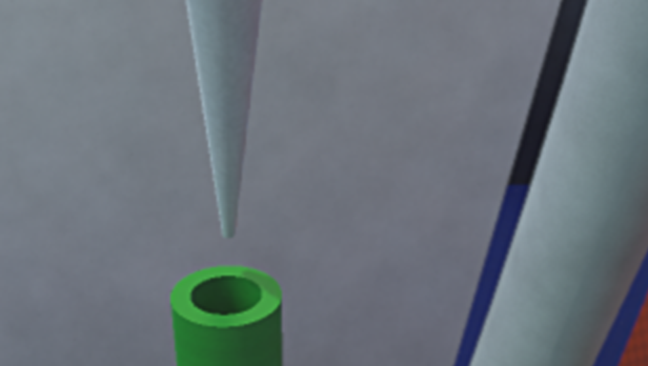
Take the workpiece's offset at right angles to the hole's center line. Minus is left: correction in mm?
-0.7 mm

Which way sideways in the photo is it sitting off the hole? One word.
right

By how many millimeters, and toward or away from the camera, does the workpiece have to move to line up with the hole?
4.8 mm toward the camera.

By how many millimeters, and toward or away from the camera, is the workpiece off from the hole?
4.8 mm away from the camera.

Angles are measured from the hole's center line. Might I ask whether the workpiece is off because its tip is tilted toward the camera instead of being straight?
No

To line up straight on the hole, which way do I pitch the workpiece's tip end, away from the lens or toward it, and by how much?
Toward the lens, 20°

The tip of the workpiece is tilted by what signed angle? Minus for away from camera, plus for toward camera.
-20°
